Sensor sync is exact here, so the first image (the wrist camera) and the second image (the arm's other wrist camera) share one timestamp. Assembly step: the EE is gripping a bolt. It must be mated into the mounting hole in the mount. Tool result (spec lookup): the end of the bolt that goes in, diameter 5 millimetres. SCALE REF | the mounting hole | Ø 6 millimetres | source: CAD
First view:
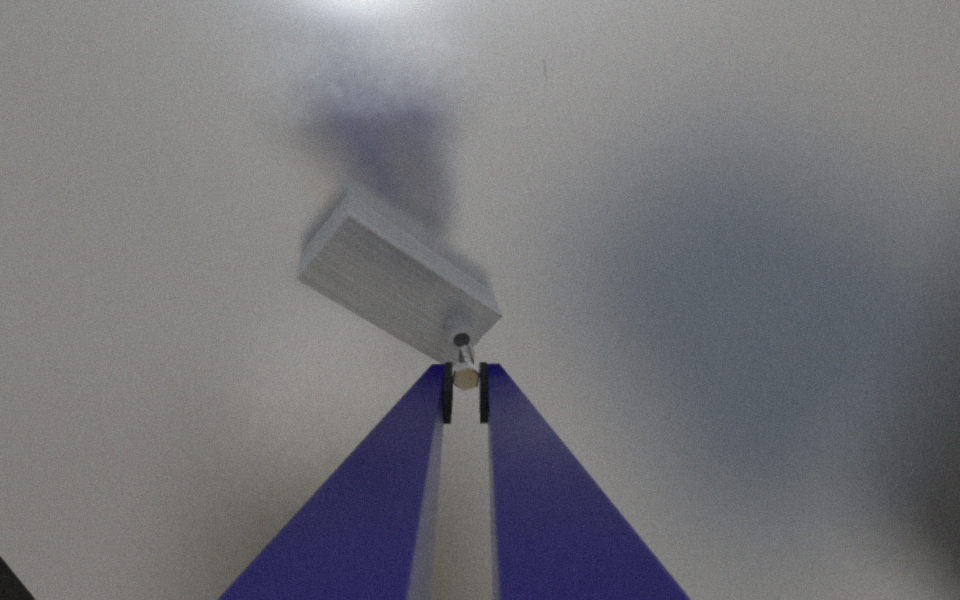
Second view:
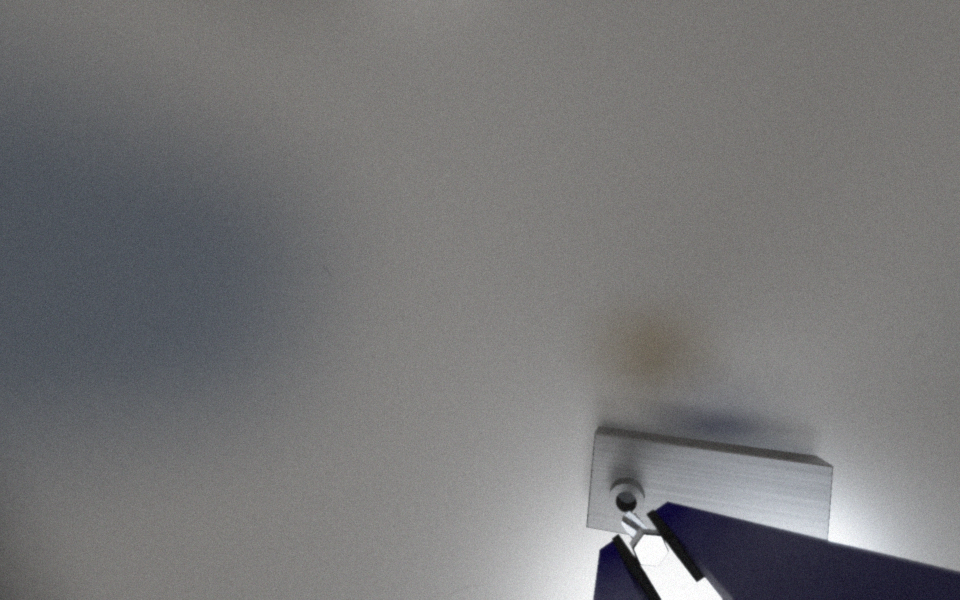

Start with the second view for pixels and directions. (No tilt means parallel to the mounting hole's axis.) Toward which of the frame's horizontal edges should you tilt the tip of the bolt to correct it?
Toward the bottom edge
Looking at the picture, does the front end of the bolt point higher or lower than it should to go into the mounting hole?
higher
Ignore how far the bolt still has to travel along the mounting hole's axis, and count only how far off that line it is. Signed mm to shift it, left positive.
1.4 mm
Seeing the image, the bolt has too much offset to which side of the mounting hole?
The right
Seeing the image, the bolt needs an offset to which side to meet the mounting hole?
The left
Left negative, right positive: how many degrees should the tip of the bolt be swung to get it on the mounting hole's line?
15°
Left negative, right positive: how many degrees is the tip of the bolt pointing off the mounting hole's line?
-15°
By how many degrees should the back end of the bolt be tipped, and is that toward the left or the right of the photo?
15°, toward the left.
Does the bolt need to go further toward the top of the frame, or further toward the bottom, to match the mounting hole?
Further toward the top
